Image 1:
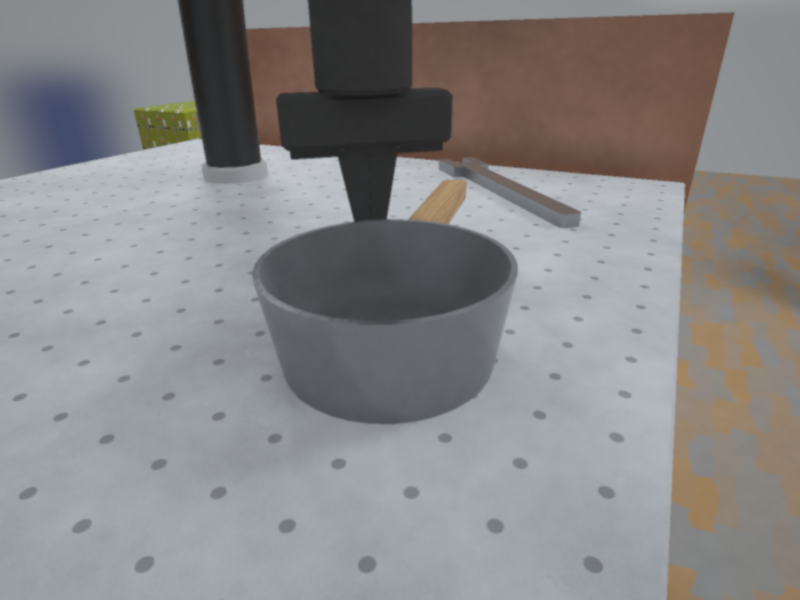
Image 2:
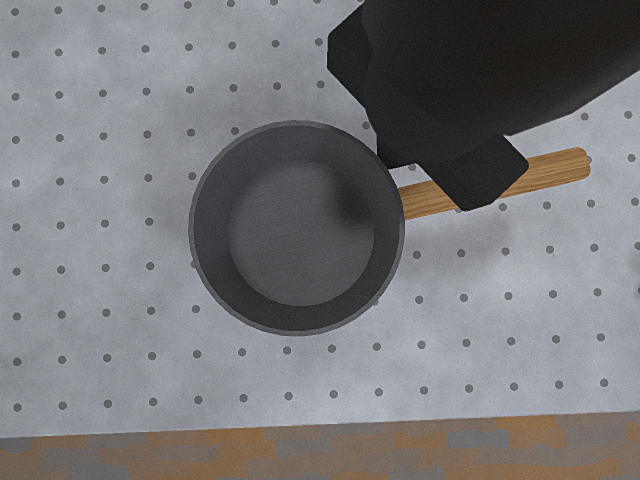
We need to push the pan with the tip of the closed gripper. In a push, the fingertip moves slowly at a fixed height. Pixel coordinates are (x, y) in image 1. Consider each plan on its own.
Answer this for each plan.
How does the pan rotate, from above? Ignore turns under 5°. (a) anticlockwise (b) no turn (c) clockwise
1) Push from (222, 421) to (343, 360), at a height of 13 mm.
b
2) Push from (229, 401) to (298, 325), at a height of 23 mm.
c
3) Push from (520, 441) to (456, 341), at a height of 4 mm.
a
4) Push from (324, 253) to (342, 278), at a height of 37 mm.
a
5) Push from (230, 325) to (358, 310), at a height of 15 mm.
c
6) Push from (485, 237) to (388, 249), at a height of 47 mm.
a
